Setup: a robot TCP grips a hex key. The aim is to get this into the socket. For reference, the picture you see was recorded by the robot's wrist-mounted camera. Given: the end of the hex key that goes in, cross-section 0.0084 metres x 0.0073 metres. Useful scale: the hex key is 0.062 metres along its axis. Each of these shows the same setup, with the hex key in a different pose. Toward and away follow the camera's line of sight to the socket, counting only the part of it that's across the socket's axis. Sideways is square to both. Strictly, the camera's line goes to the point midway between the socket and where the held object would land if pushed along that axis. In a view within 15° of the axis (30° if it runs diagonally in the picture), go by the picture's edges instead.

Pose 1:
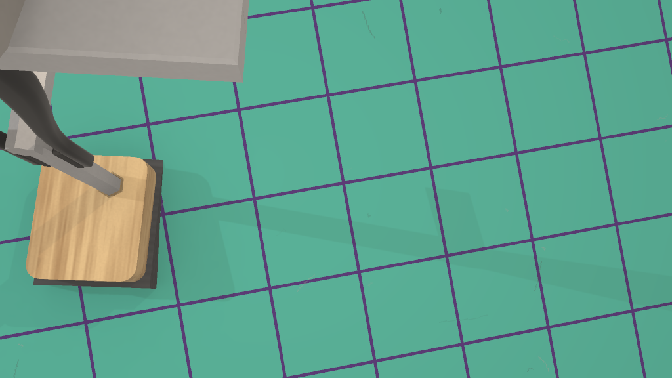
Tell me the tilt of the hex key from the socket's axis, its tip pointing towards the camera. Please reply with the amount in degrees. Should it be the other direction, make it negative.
0
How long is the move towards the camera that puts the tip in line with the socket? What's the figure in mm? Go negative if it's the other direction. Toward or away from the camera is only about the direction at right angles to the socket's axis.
0.0
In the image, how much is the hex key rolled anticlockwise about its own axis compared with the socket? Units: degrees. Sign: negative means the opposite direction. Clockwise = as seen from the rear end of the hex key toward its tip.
0
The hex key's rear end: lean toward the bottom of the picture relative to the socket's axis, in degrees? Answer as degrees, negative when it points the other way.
0
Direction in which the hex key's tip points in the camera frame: [-0.06, 0.21, 0.98]
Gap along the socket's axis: 0.1 mm

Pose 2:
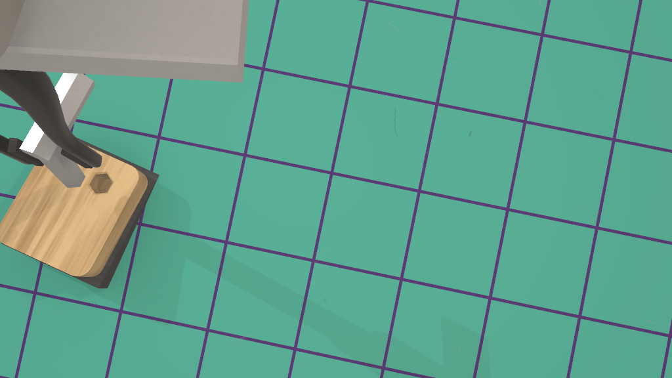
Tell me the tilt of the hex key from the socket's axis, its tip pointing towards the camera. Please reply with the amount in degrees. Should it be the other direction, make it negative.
-17
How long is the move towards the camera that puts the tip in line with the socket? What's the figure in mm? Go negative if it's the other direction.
5.3
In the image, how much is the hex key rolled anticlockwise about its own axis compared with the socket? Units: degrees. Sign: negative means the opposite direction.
3
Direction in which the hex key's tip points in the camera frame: [-0.35, 0.14, 0.93]
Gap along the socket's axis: 9.9 mm

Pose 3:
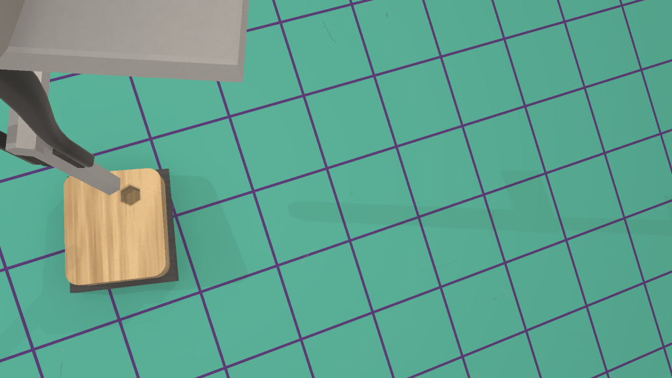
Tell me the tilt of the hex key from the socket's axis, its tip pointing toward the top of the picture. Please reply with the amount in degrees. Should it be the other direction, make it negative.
0
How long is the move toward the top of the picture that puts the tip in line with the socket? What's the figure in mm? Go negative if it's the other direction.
1.5
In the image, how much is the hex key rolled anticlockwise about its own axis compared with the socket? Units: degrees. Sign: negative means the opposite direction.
-5
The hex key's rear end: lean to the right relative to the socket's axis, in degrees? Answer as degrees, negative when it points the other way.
-6
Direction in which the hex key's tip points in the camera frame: [-0.06, 0.21, 0.98]
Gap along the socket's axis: 26.7 mm

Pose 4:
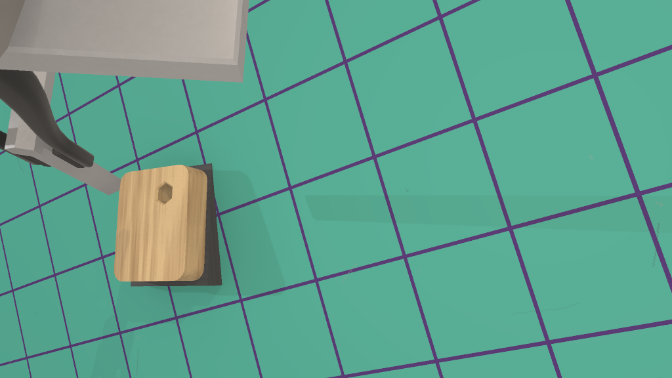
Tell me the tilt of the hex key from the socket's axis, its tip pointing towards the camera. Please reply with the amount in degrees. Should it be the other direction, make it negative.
-29
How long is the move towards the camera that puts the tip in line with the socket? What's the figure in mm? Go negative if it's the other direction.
4.1
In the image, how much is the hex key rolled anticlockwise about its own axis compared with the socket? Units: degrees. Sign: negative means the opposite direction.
-2
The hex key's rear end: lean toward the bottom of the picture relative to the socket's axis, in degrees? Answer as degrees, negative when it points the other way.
-8
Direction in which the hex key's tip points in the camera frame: [-0.06, 0.21, 0.98]
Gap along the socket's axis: 22.6 mm

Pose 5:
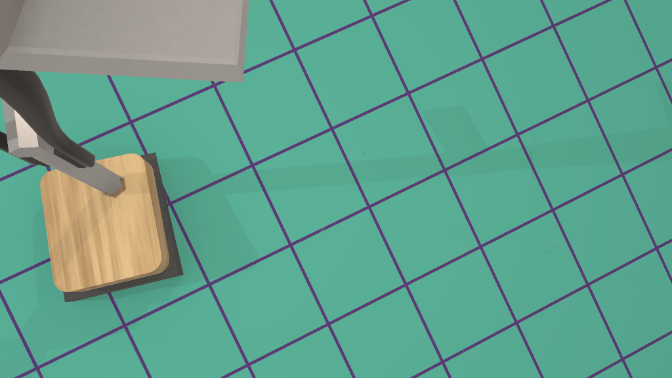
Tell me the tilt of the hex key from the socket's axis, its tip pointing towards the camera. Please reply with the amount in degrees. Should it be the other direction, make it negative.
0
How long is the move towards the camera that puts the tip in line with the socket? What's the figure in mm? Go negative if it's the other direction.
-0.1
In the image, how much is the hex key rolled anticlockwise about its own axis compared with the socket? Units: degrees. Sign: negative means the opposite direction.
0
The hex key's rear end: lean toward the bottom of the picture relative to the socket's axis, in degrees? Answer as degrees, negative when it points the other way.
0
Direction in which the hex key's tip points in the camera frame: [-0.06, 0.20, 0.98]
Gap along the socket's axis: 2.8 mm

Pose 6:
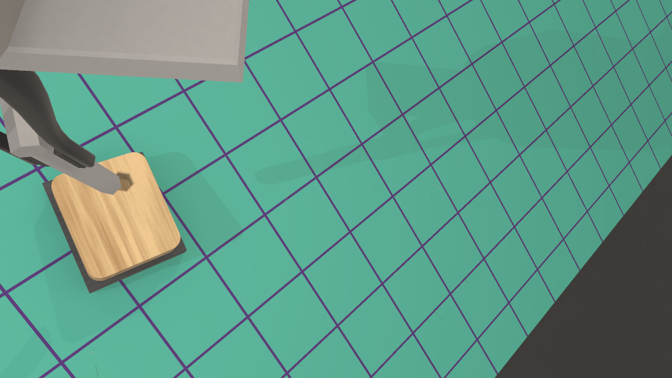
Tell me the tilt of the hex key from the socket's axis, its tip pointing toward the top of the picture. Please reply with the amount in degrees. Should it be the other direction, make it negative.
5
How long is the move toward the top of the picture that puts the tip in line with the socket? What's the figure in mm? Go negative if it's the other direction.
10.0
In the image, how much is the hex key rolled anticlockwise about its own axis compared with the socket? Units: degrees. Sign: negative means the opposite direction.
-9
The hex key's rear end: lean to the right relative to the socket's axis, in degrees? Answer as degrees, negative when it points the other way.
-21
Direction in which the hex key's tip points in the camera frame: [-0.06, 0.21, 0.98]
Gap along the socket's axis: 28.3 mm

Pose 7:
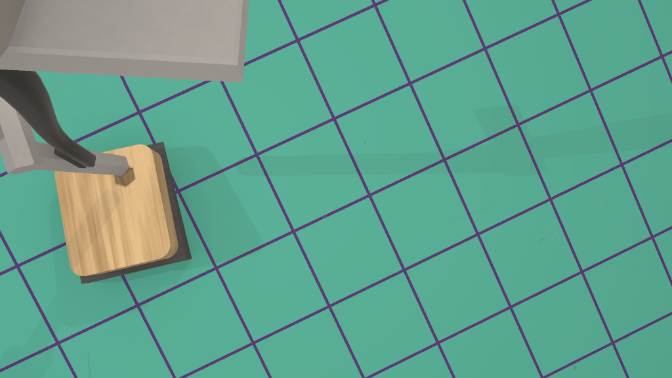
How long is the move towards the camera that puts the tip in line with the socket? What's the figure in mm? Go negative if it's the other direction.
-1.5
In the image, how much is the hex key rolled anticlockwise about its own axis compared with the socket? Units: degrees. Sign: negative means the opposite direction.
6
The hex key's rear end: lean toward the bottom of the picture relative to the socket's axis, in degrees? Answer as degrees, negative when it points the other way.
7
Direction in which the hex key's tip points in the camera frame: [0.01, 0.00, 1.00]
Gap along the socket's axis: 11.4 mm

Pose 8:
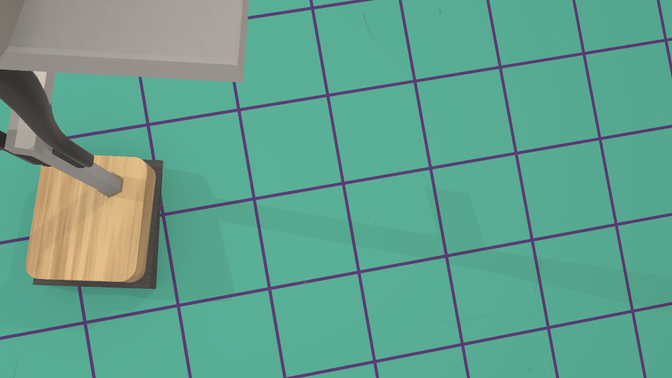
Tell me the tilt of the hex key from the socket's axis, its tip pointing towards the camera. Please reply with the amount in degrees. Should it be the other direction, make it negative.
0
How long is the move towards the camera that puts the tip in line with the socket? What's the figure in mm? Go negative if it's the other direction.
-0.2
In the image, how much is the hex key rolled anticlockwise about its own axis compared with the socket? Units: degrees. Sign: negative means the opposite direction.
0
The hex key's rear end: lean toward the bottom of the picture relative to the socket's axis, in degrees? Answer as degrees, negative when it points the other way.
0
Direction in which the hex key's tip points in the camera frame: [-0.06, 0.21, 0.98]
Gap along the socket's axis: 0.2 mm
